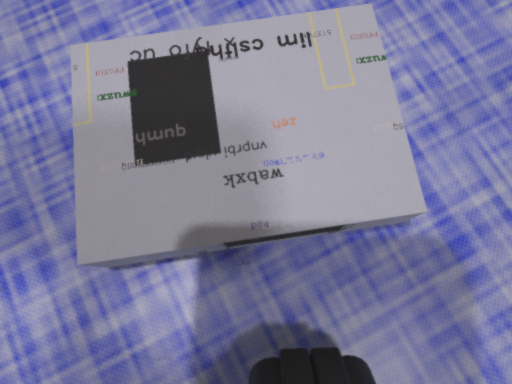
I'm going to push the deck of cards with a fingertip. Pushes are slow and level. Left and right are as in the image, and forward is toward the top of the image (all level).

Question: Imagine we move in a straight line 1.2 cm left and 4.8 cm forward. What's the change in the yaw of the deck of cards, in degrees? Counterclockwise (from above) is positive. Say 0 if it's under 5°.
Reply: 0
